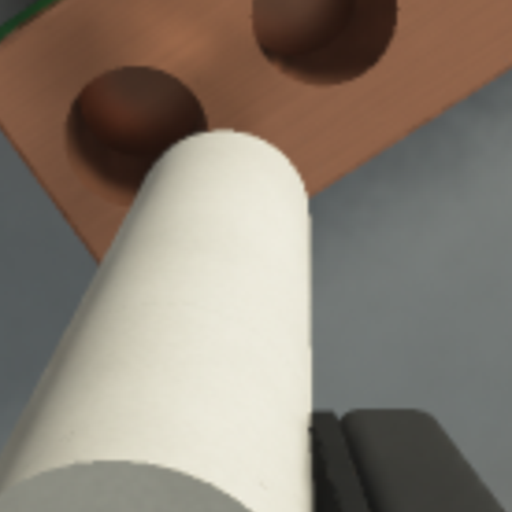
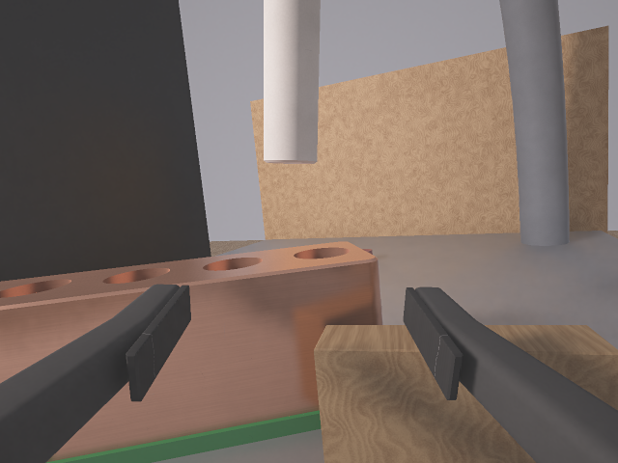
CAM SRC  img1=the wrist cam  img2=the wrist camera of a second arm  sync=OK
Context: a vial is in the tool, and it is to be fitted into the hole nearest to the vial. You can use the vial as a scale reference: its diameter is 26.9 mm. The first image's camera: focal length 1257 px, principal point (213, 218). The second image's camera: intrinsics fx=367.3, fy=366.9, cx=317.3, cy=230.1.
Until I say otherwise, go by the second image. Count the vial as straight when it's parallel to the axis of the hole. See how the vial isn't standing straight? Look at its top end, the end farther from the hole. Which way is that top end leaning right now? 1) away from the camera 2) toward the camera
2
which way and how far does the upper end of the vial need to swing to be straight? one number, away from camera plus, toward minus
+2°
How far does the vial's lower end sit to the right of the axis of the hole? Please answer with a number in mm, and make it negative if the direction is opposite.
-11.3
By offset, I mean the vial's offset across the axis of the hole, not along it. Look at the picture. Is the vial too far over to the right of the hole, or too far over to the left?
left
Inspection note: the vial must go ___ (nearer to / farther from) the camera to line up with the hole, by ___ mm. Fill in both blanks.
Nearer to, 9.8 mm
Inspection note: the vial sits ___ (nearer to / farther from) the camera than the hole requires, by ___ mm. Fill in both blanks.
Farther from, 9.8 mm
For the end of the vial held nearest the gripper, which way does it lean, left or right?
right
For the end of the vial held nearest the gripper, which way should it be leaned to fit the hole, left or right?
left
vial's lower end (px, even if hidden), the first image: (223, 212)
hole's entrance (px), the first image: (136, 137)
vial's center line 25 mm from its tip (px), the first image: (212, 257)
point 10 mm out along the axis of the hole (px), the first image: (135, 147)
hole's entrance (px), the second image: (321, 252)
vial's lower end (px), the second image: (290, 163)
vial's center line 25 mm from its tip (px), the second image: (291, 112)
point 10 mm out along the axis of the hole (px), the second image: (319, 232)
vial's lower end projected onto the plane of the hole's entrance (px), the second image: (299, 251)
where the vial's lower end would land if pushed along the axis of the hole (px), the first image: (211, 156)
